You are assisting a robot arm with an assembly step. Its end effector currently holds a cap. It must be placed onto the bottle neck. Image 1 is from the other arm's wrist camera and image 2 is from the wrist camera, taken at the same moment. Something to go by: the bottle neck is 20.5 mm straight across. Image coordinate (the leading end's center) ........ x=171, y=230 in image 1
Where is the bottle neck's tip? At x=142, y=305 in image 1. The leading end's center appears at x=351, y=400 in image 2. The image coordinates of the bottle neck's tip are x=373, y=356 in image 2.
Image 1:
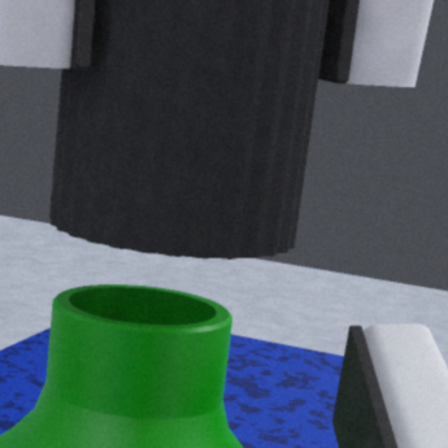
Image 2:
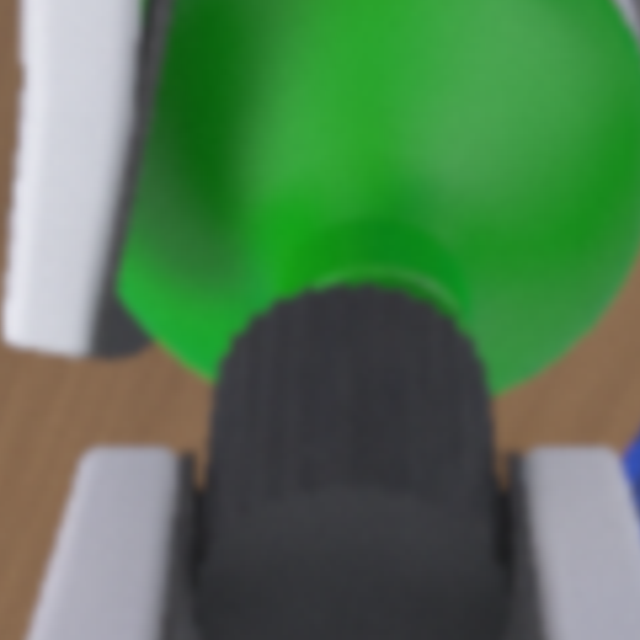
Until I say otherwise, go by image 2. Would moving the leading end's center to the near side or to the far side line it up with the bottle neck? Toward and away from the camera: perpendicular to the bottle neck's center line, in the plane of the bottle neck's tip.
far side
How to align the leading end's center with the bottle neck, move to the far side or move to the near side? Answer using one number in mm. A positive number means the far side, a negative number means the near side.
0.8
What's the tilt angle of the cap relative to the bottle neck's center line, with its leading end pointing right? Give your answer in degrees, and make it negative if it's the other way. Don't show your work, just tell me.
0
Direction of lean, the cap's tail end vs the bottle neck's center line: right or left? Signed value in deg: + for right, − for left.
0
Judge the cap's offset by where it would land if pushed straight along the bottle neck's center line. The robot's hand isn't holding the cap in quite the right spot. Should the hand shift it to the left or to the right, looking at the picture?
It should shift it to the right.
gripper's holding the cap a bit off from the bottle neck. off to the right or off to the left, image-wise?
to the left
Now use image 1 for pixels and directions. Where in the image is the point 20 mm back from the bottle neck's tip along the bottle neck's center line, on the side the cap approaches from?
x=160, y=127
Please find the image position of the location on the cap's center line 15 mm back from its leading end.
x=186, y=94
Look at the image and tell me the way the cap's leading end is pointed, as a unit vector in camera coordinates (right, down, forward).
[-0.08, 0.95, 0.31]
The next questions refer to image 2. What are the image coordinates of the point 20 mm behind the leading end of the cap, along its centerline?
x=351, y=529
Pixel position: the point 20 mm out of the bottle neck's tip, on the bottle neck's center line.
x=375, y=477
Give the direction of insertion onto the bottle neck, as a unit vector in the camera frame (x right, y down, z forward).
[0.00, -0.64, 0.77]
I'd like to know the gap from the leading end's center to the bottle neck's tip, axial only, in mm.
8.8
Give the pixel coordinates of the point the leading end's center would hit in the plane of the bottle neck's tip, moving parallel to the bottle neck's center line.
x=351, y=350
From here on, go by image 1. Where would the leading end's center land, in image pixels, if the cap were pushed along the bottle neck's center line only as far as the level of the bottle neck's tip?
x=163, y=307
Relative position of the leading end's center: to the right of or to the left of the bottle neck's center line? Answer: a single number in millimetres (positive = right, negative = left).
2.4
